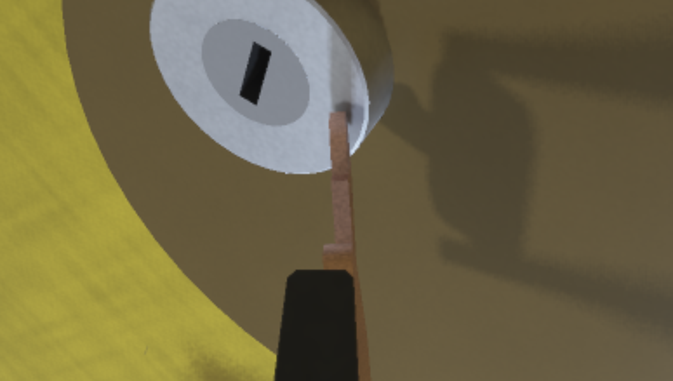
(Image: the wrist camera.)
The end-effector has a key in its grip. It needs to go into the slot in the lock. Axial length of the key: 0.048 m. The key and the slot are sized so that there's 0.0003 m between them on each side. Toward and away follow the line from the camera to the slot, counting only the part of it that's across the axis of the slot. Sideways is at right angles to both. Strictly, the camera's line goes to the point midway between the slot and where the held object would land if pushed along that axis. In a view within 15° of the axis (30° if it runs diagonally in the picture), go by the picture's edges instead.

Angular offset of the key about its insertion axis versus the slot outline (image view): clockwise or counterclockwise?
counterclockwise
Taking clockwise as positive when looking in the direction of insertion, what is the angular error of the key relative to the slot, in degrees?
-19°
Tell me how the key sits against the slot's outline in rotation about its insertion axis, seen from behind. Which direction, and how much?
Counterclockwise, 19 degrees
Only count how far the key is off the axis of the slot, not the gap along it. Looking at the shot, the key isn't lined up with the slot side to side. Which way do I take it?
Left
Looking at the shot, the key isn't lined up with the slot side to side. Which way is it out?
Right
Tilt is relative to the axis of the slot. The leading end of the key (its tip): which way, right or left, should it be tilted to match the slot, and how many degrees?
Right, 30°
